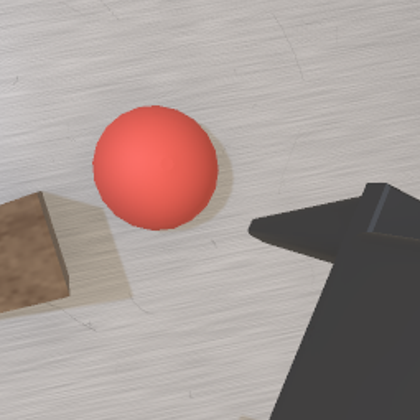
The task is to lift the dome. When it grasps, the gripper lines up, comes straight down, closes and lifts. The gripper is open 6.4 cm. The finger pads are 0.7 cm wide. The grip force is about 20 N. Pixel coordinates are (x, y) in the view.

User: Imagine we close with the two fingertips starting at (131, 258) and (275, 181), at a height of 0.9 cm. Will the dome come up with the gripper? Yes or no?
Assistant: No
